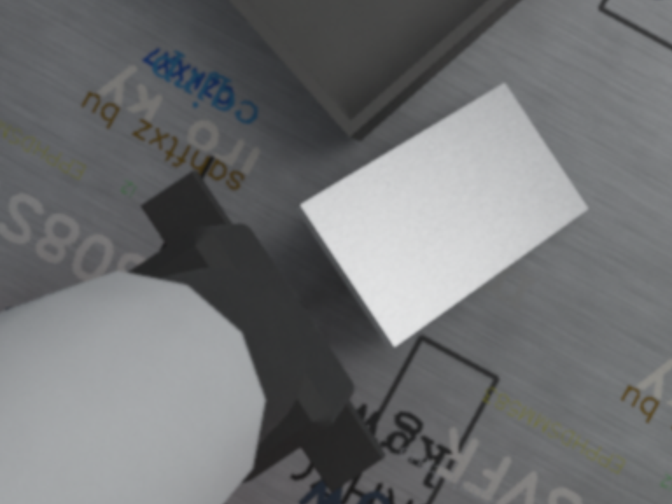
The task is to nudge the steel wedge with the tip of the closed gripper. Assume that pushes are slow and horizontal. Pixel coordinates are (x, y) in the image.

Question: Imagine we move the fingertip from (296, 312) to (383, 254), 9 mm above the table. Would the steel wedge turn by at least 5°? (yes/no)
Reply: no
